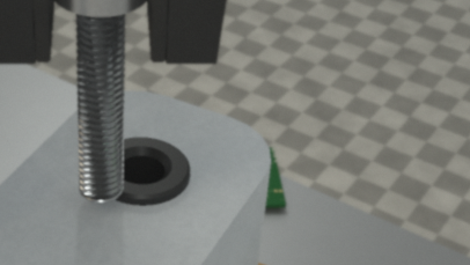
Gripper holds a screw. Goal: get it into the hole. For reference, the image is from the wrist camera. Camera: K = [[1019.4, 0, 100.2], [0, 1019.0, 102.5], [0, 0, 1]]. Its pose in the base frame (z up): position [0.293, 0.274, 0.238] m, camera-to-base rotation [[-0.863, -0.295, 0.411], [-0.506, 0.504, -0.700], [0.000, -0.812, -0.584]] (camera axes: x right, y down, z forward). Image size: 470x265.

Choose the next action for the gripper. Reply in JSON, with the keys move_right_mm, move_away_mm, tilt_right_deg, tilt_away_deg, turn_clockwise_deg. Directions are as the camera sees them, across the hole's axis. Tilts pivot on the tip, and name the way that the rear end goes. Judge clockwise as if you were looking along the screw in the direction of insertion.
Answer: {"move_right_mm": 5.4, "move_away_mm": 5.4, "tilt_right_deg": 0, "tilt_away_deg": 0, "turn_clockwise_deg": 0}

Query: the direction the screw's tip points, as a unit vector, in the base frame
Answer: [0.00, 0.00, -1.00]

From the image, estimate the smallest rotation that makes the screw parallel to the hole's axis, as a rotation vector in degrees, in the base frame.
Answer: [0, 0, 0]

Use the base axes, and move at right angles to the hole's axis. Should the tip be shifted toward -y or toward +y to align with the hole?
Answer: -y

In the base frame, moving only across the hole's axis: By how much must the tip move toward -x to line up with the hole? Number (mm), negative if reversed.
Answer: +2.1

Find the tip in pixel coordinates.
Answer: (100, 189)

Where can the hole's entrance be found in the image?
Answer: (141, 164)

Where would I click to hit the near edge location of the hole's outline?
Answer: (141, 179)

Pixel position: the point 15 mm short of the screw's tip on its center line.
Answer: (100, 96)

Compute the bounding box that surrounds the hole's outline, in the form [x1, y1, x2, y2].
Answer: [118, 150, 165, 179]

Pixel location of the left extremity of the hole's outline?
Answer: (118, 164)

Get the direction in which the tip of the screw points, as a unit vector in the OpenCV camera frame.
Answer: [0.00, 0.81, 0.58]

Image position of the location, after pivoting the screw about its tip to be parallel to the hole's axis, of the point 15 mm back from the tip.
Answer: (100, 96)

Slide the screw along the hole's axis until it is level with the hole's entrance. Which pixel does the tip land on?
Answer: (100, 190)

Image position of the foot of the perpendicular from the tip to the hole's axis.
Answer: (141, 164)
